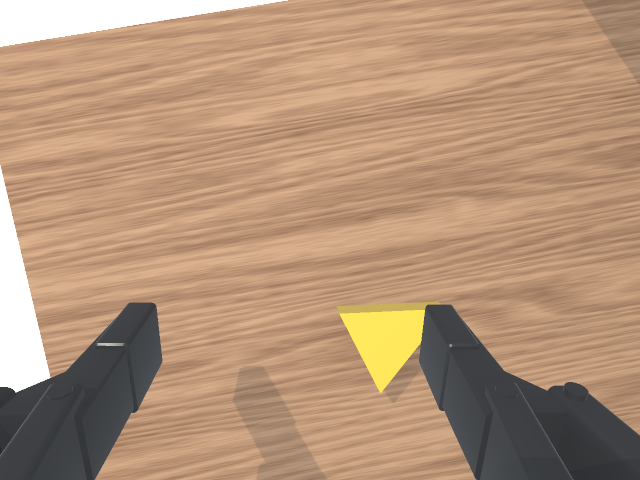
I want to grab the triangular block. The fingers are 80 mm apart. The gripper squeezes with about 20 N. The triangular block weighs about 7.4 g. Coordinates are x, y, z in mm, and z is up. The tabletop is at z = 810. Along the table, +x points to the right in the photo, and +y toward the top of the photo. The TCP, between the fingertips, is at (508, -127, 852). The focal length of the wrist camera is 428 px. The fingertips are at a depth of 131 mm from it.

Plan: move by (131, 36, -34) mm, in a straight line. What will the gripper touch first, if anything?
Nothing

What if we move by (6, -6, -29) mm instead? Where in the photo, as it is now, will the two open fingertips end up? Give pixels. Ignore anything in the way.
(202, 325) and (415, 325)

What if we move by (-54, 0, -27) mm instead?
(31, 313) and (255, 314)
